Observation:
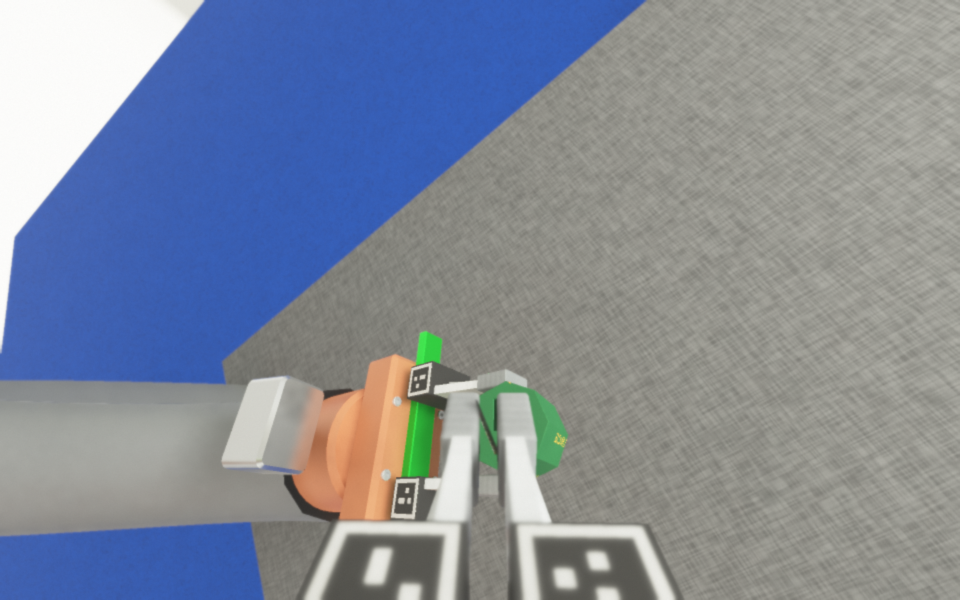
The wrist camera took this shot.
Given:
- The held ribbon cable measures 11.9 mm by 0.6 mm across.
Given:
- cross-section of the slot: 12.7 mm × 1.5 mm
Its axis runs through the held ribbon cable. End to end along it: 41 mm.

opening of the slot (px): [495, 414]
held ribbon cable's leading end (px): [487, 434]
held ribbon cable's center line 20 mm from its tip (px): [487, 431]
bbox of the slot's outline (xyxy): [493, 398, 497, 431]
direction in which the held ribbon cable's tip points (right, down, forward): [0.03, 0.37, 0.93]

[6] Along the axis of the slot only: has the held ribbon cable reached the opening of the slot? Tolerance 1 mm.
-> no
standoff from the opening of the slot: 31.9 mm
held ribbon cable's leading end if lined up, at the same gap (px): [455, 392]
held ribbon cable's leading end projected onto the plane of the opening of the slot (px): [525, 451]
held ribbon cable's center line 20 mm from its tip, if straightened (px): [454, 420]

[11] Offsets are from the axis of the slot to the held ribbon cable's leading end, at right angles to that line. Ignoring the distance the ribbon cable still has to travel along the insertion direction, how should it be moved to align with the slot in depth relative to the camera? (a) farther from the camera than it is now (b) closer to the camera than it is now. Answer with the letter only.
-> a

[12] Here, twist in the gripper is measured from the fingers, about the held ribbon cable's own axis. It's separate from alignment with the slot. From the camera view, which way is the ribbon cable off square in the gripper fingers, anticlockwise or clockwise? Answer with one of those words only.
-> anticlockwise

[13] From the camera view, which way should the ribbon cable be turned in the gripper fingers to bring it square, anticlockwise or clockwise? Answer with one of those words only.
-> clockwise

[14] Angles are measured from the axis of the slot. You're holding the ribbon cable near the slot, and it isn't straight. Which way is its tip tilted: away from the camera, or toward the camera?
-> away

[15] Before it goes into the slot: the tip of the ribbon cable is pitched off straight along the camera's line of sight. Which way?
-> Away from the lens

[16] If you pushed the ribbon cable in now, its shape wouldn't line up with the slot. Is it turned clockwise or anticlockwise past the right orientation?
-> It's turned anticlockwise past it.

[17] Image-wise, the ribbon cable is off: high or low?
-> Low

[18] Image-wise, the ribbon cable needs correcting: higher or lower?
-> Higher
